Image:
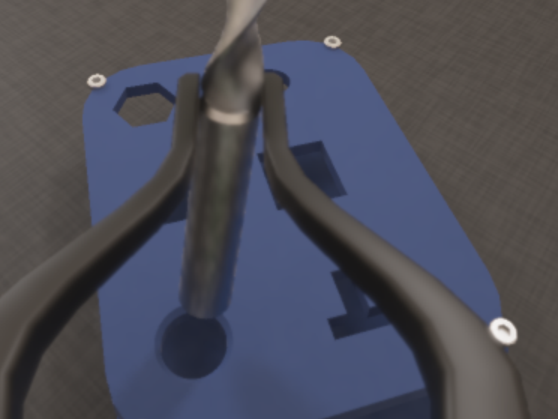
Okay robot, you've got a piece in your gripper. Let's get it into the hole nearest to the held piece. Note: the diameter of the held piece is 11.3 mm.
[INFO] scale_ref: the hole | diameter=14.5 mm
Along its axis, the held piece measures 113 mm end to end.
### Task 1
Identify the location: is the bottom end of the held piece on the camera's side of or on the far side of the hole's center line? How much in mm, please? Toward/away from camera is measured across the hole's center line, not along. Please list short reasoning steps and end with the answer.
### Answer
Leading end at [204, 298], hole at [193, 341]
Gap along the axis ≈ 11.2 mm
Pushed straight in, it lands at [205, 326]
Its miss has a component of 13.4 px away from the camera
Scale that way ≈ 4.57 px/mm
Offset = 13.4 / 4.57 = 2.9 mm
=> 2.9 mm to the far side
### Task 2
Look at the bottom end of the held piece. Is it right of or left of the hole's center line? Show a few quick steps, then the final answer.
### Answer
Leading end at [204, 298], hole at [193, 341]
Gap along the axis ≈ 11.2 mm
Pushed straight in, it lands at [205, 326]
Its miss has a component of 12.4 px right
Scale that way ≈ 4.58 px/mm
Offset = 12.4 / 4.58 = 2.7 mm
=> Right
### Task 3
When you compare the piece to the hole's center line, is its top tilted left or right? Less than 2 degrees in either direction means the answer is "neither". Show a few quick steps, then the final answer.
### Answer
Leading end at [204, 298]
50 mm back along its center line: [230, 103]
If it were straight, that would be at [199, 135]
The difference has a component of 33.8 px right
At about 5.78 px/mm, that's 33.8 / 5.78 = 5.8 mm
Its top leans asin(5.8 / 50) = 7° that way, so its leading end points left
=> Right
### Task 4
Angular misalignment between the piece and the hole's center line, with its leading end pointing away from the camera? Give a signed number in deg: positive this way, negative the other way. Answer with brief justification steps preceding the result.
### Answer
Leading end at [204, 298]
50 mm back along its center line: [230, 103]
If it were straight, that would be at [199, 135]
The difference has a component of 34.4 px away from the camera
At about 4.26 px/mm, that's 34.4 / 4.26 = 8.1 mm
Its top leans asin(8.1 / 50) = 9° that way, so its leading end points towards the camera
=> -9
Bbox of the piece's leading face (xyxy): [183, 281, 225, 317]
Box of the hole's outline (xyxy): [160, 308, 226, 376]
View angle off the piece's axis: 40 degrees
